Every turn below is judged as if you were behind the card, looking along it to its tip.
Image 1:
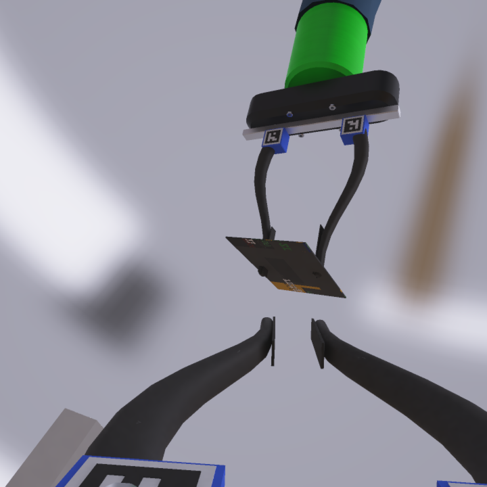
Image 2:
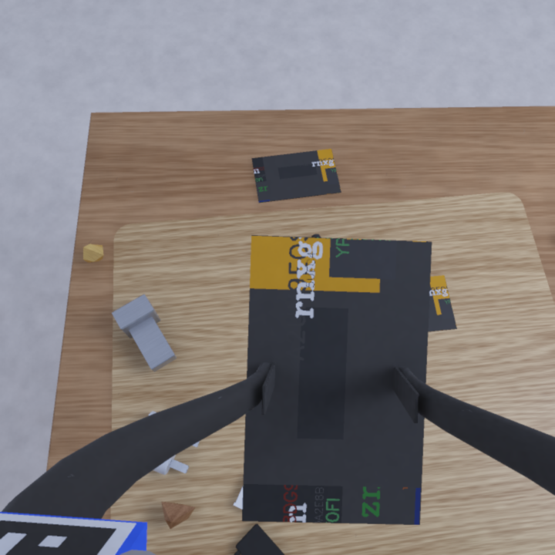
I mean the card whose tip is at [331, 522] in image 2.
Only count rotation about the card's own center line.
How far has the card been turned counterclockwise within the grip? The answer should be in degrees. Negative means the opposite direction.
6
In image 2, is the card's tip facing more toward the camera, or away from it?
Away
